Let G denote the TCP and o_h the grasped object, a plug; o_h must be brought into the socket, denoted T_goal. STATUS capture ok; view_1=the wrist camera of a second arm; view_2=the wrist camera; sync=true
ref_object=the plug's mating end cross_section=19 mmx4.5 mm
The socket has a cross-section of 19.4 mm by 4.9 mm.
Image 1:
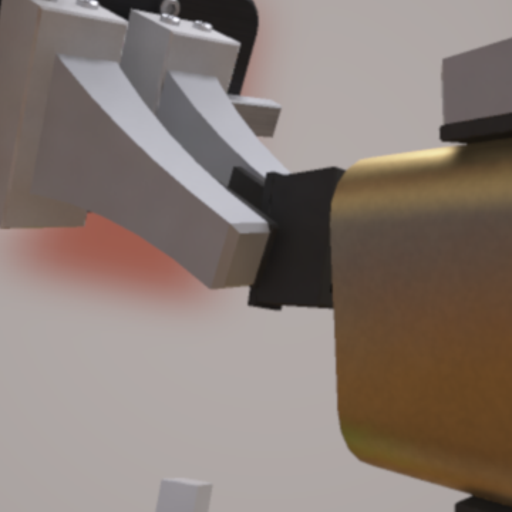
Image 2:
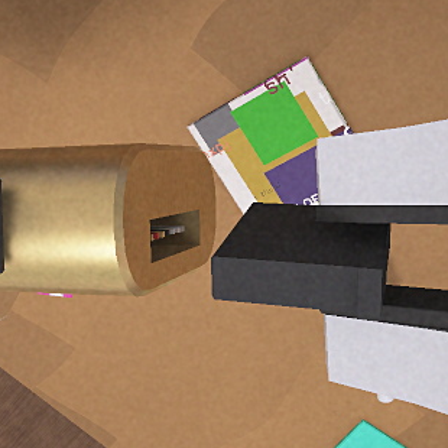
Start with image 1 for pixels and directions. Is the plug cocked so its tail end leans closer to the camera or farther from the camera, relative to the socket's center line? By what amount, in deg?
Farther, 3°
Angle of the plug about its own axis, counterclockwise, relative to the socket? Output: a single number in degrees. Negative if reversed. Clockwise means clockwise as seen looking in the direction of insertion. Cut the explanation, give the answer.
13
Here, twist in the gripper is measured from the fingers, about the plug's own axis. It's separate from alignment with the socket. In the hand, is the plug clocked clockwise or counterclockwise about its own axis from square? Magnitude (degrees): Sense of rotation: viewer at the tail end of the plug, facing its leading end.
Counterclockwise, 13°
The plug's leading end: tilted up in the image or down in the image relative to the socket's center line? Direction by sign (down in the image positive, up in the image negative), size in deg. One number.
-1
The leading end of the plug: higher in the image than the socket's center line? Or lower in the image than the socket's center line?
Higher
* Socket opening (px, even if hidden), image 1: (392, 304)
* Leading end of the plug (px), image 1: (339, 237)
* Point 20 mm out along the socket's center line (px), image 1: (286, 298)
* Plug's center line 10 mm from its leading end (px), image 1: (293, 240)
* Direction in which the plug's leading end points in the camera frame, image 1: [0.60, -0.05, -0.80]
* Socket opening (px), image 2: (177, 233)
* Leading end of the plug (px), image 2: (233, 245)
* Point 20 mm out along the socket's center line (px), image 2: (343, 234)
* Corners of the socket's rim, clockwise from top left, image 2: (149, 219), (199, 209), (200, 245), (151, 263)
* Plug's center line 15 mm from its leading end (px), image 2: (377, 255)
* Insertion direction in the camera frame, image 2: [-0.93, 0.02, 0.38]
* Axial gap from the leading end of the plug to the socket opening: 9.2 mm
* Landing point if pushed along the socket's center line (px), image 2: (154, 244)
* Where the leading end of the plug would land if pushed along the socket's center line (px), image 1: (392, 236)
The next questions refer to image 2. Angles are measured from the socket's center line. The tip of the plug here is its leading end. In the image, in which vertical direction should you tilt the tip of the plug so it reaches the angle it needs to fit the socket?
Down
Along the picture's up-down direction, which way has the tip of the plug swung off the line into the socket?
Upward
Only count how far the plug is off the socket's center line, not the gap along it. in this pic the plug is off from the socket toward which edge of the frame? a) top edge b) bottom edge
b
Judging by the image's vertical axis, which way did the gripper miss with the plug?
Down
